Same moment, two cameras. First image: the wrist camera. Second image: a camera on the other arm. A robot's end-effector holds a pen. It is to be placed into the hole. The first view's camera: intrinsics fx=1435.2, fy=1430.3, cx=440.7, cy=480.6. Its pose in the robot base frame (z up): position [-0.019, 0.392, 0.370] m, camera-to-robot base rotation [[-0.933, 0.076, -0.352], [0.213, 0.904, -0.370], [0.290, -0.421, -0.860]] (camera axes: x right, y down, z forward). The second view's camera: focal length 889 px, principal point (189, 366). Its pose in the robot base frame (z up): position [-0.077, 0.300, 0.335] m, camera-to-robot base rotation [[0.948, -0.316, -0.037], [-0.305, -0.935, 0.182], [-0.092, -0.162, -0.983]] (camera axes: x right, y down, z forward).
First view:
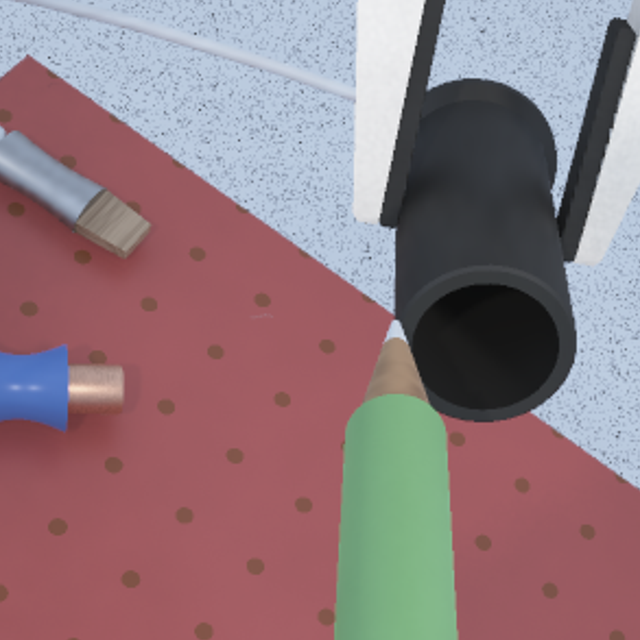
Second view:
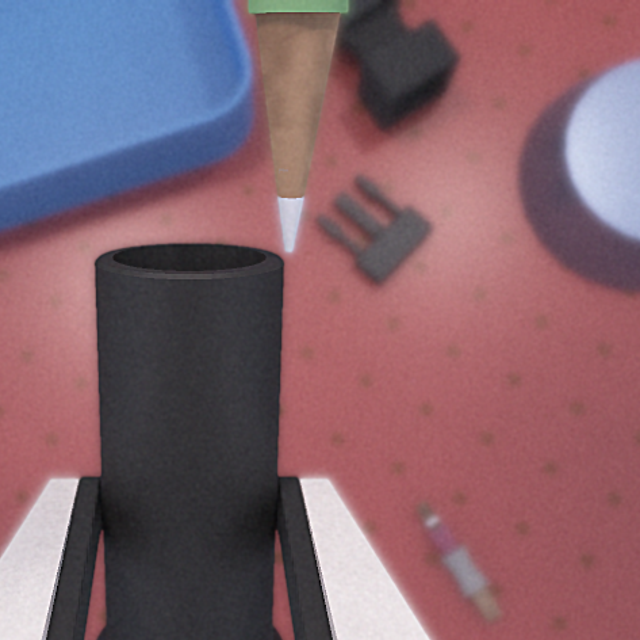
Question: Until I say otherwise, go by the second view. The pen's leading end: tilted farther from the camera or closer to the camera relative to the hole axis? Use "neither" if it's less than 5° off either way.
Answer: neither
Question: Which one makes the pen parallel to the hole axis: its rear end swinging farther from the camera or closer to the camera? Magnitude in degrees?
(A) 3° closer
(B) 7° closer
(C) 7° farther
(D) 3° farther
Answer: D
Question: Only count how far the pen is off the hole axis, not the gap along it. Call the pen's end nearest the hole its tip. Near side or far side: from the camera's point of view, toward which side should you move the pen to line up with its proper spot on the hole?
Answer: Far side
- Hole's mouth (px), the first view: (485, 348)
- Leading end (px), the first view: (395, 323)
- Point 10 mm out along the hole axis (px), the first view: (489, 402)
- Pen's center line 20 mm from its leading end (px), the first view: (395, 428)
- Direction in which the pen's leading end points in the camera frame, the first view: [-0.03, -0.56, 0.83]
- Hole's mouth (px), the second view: (189, 256)
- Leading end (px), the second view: (288, 251)
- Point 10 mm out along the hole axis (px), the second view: (189, 152)
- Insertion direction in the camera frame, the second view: [0.00, 0.96, 0.29]
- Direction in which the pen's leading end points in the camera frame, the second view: [0.00, 0.94, 0.34]
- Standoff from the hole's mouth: 0.7 mm
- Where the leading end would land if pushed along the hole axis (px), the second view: (288, 258)
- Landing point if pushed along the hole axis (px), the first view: (395, 320)
